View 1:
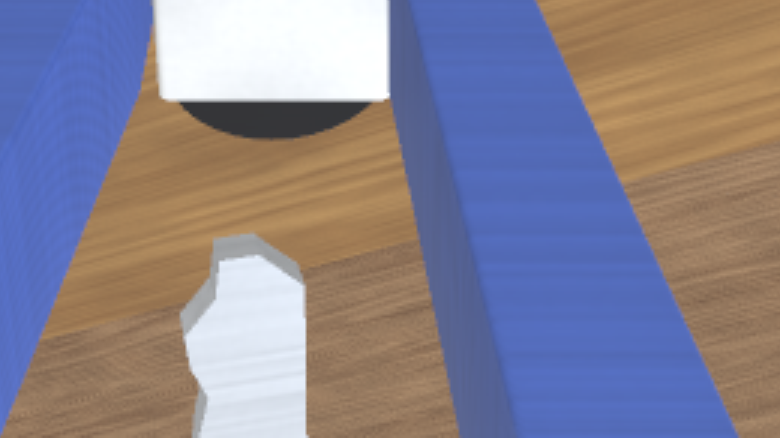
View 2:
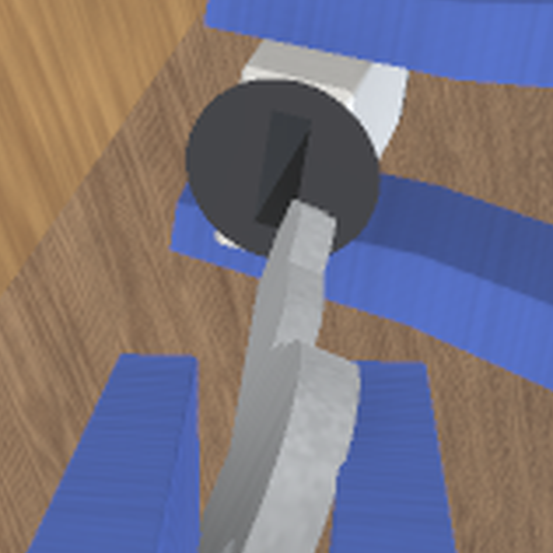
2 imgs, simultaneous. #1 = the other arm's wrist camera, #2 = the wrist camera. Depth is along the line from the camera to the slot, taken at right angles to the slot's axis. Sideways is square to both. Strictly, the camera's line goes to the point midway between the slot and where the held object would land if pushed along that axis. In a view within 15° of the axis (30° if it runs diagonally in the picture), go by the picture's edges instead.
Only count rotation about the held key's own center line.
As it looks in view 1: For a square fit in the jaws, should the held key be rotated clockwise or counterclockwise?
clockwise
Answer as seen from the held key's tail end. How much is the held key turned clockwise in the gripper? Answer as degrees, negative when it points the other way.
23.0
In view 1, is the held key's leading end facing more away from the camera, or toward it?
toward
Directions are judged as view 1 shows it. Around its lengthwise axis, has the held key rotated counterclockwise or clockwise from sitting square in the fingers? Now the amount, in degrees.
counterclockwise, 23.0°
